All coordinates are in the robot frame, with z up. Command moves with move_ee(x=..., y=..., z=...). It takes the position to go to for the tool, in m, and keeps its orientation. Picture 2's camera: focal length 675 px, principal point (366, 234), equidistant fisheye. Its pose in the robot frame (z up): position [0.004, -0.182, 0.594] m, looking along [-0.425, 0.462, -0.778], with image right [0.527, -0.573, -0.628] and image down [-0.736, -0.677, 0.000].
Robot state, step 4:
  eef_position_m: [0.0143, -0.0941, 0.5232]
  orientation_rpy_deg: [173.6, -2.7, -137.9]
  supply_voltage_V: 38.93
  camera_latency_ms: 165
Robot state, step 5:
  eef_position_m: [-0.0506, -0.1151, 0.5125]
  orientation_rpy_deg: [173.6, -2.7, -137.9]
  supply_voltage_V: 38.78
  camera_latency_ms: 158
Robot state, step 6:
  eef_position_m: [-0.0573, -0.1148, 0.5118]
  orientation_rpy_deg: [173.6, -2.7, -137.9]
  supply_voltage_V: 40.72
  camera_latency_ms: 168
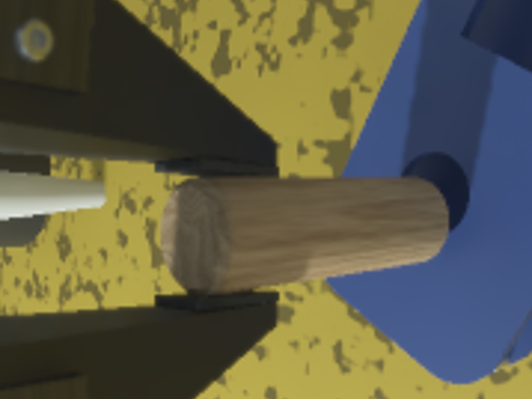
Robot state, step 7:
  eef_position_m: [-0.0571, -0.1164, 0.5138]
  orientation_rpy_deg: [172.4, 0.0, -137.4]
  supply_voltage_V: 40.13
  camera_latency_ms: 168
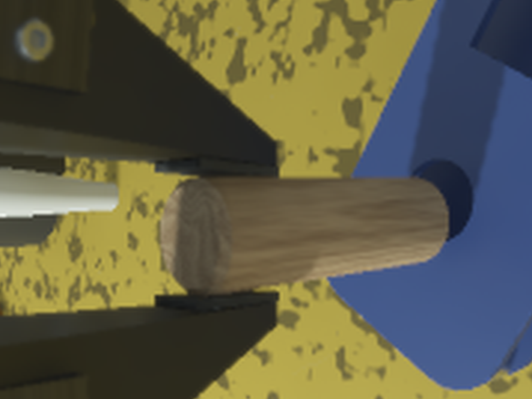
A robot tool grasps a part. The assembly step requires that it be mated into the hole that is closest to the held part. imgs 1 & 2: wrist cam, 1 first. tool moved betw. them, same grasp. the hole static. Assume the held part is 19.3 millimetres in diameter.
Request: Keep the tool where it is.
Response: move_ee(x=-0.0571, y=-0.1164, z=0.5138)

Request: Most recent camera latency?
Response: 168 ms

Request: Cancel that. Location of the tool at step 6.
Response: [-0.0573, -0.1148, 0.5118]
